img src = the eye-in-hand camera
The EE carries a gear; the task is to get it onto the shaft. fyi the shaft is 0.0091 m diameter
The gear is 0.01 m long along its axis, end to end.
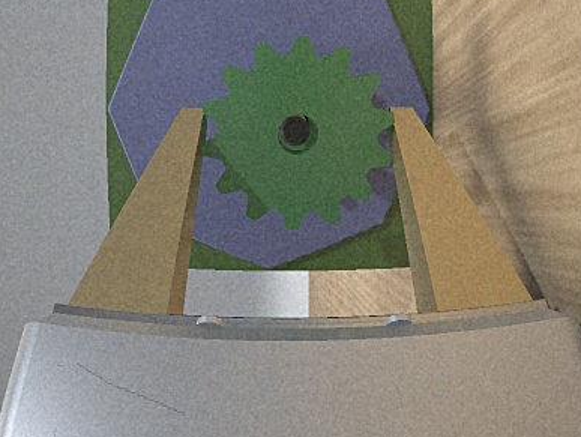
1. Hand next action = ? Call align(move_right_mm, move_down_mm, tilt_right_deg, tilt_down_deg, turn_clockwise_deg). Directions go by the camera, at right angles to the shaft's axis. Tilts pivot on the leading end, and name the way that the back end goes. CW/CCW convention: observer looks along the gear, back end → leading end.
align(-0.7, 0.3, 0, 0, 0)
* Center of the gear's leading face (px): (297, 131)
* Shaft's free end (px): (294, 131)
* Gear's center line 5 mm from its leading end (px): (297, 132)
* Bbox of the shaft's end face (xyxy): [283, 120, 306, 142]
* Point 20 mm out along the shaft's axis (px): (296, 138)
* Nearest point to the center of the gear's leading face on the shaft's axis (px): (295, 132)
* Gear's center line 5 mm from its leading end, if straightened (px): (297, 132)
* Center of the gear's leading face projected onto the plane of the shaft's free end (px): (297, 130)
